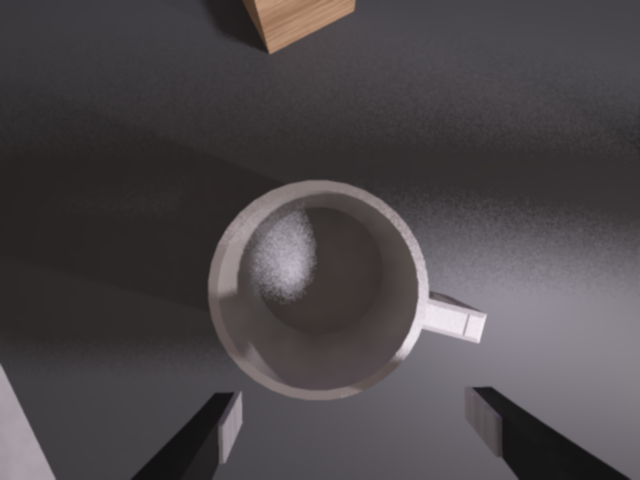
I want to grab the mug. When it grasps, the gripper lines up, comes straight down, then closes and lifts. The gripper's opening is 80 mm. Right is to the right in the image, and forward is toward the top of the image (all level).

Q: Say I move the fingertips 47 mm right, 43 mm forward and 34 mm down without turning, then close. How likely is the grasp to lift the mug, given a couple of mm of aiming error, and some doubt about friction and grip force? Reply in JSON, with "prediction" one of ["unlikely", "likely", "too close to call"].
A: {"prediction": "likely"}
